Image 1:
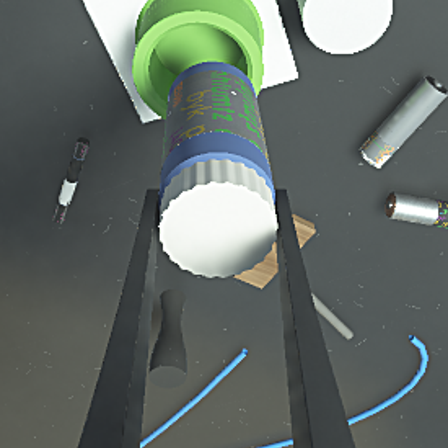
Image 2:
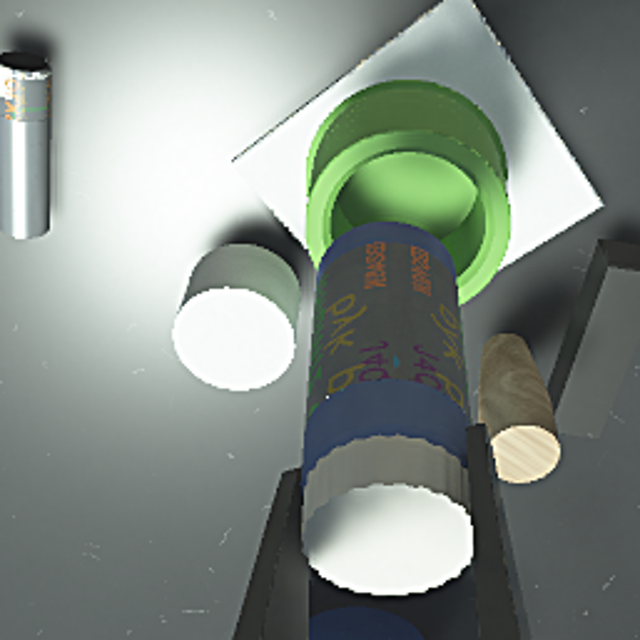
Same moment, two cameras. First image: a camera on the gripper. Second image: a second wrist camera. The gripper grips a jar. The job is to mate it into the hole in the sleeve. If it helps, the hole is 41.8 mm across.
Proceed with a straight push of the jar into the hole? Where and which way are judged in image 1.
Not yet. Tilt the jar's tail end 6.2° to the far side, pivoting on its leading end. Move the jar 0.60 cm left. Then push it straight in.
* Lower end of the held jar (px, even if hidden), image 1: x=212, y=101
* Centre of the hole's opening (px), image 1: x=198, y=73
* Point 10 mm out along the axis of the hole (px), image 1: x=197, y=85
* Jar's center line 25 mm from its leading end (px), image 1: x=213, y=131
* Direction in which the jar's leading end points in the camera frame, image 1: [-0.03, -0.52, 0.85]
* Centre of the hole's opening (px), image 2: x=408, y=230
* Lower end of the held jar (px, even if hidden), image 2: x=386, y=276
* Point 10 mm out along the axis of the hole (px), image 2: x=408, y=248
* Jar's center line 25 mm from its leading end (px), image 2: x=387, y=340
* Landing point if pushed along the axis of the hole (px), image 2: x=386, y=236
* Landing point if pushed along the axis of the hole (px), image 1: x=212, y=73
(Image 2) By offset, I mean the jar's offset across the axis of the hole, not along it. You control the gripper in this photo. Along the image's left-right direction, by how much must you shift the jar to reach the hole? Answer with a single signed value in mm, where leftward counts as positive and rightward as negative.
-5.8 mm
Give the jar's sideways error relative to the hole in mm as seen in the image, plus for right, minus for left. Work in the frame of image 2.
-5.8 mm
